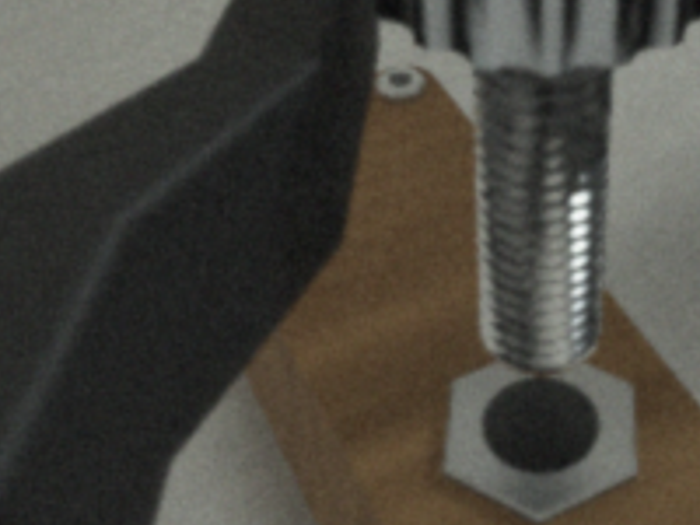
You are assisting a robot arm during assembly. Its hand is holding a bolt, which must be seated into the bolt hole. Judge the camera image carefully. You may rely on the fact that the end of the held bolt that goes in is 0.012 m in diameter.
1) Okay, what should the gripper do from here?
It's lined up and straight, so slide it straight in.
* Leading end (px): (540, 330)
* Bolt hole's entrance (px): (540, 423)
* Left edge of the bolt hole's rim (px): (481, 423)
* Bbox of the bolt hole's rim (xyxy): [481, 377, 599, 473]
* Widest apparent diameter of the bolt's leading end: 118 px
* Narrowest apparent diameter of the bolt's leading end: 91 px
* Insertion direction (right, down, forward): [0.00, 0.81, 0.58]
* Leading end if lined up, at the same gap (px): (541, 331)
